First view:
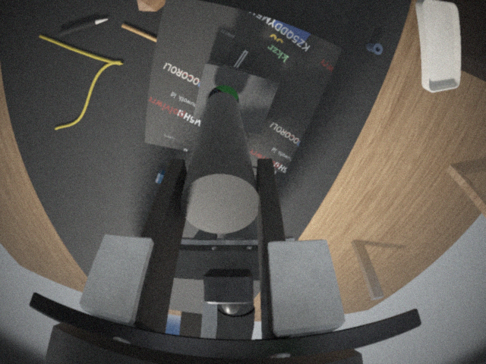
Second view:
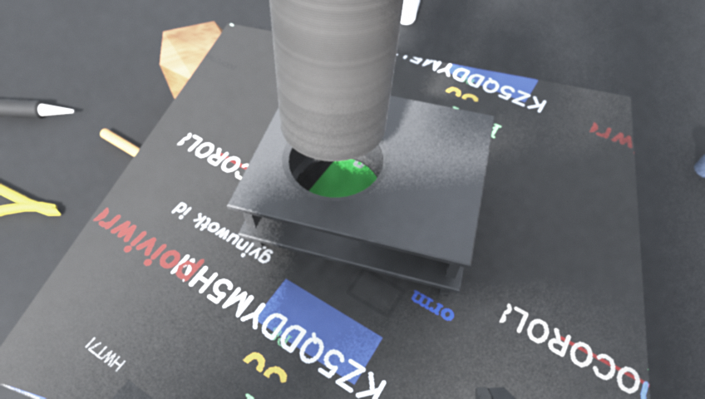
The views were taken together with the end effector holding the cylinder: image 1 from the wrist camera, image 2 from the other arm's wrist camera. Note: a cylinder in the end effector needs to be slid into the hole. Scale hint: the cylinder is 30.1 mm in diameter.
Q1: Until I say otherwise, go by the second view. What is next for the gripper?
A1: Swing the cylinder's tail end 3.1° to the left and 3.5° toward the viewer, pivoting on its tip. Shift the cylinder 2 mm away from the viewer. Then guide it straight in.
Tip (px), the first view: [221, 108]
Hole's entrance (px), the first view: [223, 100]
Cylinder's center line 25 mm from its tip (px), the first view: [221, 116]
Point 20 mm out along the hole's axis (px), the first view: [221, 106]
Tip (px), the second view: [333, 122]
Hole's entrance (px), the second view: [335, 156]
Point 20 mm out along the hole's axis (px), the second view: [334, 111]
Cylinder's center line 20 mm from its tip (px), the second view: [335, 63]
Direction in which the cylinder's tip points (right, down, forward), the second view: [-0.05, 0.62, 0.78]
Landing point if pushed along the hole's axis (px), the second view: [335, 161]
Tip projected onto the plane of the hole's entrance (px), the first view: [223, 102]
